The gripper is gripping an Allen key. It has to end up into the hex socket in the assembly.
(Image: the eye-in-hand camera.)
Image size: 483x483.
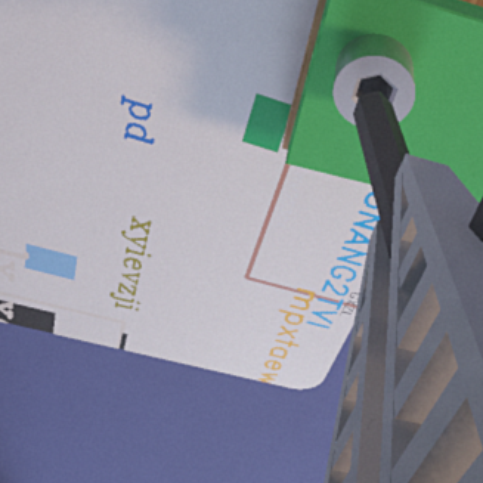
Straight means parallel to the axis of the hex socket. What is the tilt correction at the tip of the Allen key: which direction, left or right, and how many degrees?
Right, 9°
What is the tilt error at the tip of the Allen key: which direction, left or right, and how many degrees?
Left, 9°
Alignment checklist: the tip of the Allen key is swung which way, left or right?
left
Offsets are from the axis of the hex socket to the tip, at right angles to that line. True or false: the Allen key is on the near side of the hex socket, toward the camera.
True
